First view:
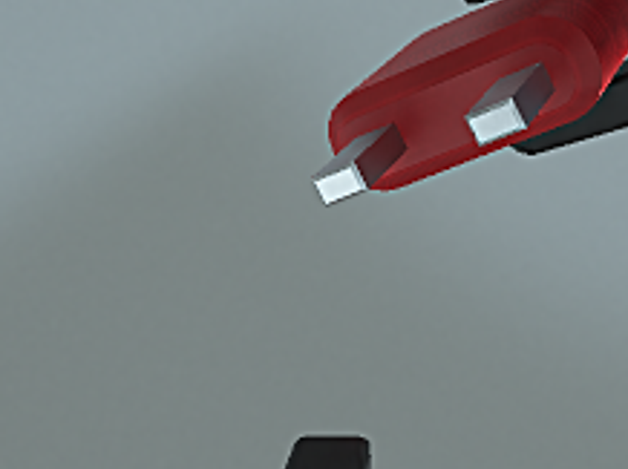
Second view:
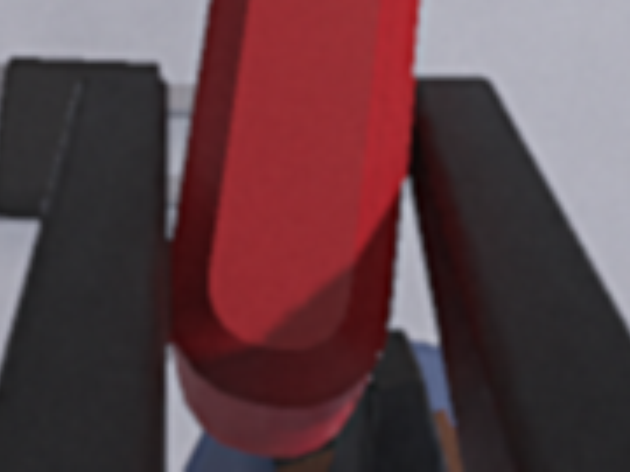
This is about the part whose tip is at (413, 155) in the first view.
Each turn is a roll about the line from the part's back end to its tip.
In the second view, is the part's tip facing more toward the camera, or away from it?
Away

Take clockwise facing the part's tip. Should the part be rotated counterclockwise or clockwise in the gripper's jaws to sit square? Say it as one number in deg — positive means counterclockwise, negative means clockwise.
-9

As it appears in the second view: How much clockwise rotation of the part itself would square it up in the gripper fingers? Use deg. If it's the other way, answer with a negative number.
-9

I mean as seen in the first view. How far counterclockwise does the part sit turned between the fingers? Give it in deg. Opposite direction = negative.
9
